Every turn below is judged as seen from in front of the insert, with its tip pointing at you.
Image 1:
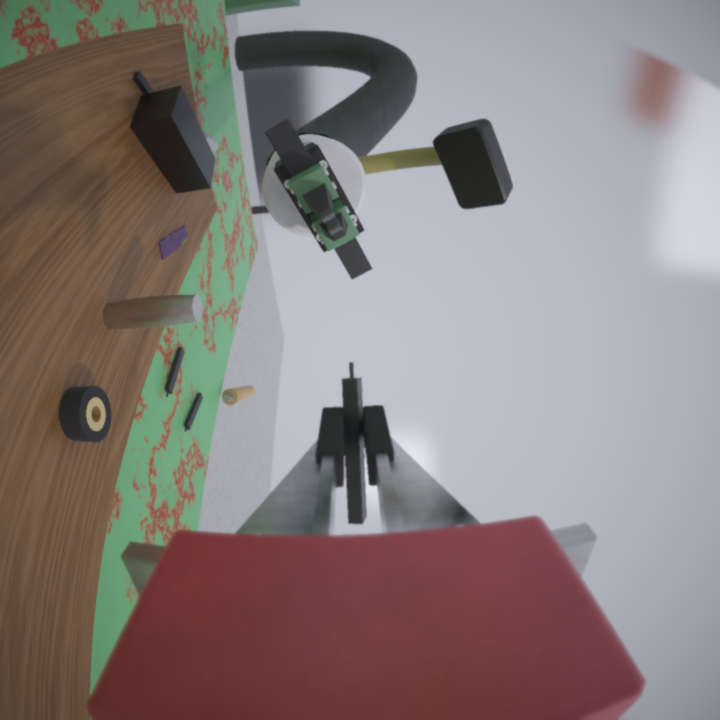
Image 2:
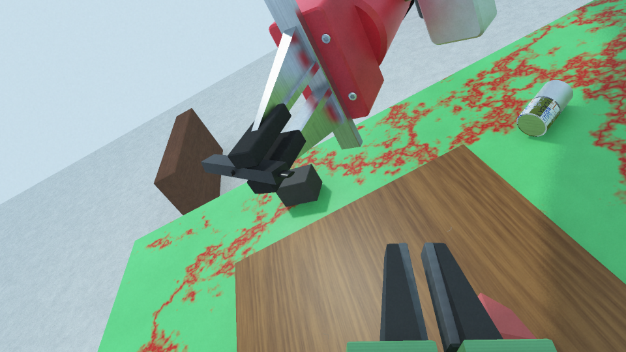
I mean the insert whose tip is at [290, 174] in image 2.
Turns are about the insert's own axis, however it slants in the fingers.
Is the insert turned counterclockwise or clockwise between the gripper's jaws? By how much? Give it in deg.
13.1° clockwise

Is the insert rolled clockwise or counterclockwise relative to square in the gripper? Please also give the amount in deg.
13.1° clockwise

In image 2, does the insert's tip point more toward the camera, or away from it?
toward
